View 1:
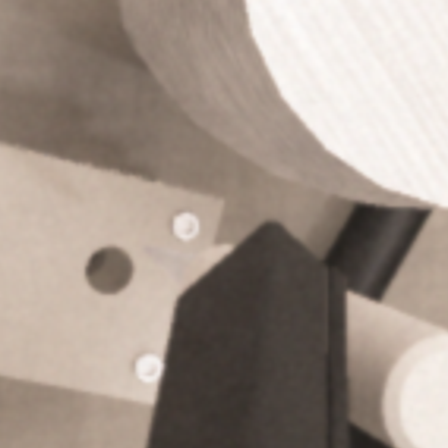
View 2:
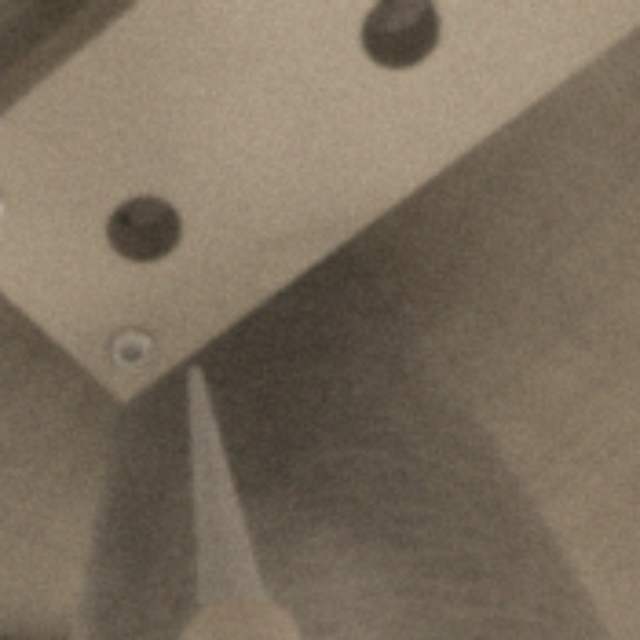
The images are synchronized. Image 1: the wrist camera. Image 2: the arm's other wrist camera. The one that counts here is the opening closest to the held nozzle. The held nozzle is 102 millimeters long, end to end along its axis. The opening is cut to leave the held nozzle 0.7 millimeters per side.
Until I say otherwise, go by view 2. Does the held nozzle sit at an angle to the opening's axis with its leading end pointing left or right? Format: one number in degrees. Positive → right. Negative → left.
0
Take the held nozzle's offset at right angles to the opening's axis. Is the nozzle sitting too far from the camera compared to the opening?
Yes
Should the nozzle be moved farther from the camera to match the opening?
No
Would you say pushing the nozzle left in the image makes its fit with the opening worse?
No
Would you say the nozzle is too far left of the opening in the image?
No
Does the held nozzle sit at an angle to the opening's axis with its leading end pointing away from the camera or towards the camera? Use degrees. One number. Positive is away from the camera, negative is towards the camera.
0
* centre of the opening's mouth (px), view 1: (109,270)
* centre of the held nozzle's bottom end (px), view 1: (147,249)
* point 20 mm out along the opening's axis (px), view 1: (138,289)
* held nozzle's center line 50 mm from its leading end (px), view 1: (251,302)
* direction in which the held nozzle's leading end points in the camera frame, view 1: [-0.36, 0.05, 0.93]
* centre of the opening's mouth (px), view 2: (144,229)
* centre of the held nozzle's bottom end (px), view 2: (194,371)
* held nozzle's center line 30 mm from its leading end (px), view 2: (228,575)
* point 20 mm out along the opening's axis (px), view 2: (162,349)
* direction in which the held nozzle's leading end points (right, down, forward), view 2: [-0.11, -0.76, 0.64]
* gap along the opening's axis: 18 mm
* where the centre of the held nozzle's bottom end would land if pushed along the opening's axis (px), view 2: (177,266)
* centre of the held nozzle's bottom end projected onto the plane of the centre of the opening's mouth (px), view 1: (121,236)
